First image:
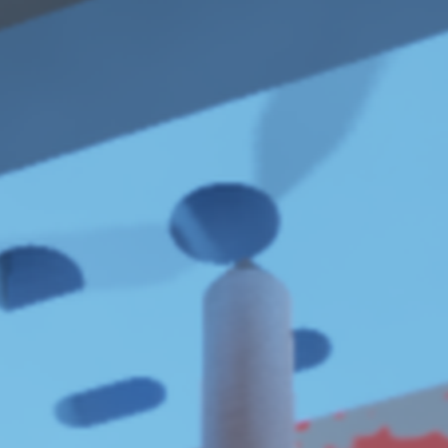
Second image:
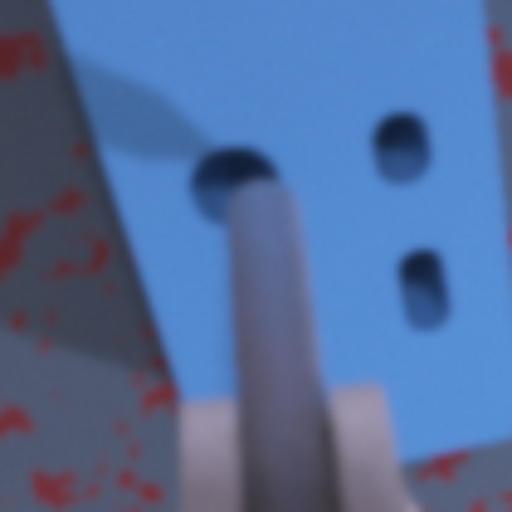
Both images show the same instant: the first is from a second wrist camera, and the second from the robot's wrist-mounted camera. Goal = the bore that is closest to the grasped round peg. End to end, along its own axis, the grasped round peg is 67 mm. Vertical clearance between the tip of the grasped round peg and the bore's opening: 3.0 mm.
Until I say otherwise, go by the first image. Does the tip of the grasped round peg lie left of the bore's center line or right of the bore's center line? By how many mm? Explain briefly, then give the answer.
Tip at (246, 265), bore at (224, 224)
Gap along the axis ≈ 3.0 mm
Pushed straight in, it lands at (244, 242)
Its miss has a component of 17.7 px right
Scale that way ≈ 10.85 px/mm
Offset = 17.7 / 10.85 = 1.6 mm
Final answer: 1.6 mm right
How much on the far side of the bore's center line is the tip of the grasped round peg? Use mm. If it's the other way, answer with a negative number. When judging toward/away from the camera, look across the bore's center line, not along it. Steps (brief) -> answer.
The first image: tip at (246, 265), bore at (224, 224)
The second image: tip at (261, 188), bore at (235, 187)
Let g be the gap along the axis, d the offset away from the first image's camera, and s the offset to the right in the first image
s ≈ 1.6 mm
In the first image it looks 3.9 mm out along the axis: 0.68 g + 0.73 d - 0.01 s = 3.9
In the second image it looks 2.8 mm across the axis (right is positive): 0.98 d + 0.18 s = 2.8
Solving: g = 3.0 mm, d = 2.6 mm
Final answer: 2.6
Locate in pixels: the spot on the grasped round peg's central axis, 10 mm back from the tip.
(247, 343)
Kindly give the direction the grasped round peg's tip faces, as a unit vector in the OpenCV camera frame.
[0.01, -0.76, 0.65]
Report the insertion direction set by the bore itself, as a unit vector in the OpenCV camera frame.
[-0.04, -0.78, 0.63]
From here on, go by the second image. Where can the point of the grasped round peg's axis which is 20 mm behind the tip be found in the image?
(272, 299)
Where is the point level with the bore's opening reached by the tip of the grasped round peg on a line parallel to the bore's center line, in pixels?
(258, 175)
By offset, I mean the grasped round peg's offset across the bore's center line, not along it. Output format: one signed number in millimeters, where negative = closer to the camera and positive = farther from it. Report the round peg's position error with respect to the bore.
-1.1
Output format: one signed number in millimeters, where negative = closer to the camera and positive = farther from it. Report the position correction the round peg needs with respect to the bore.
1.1
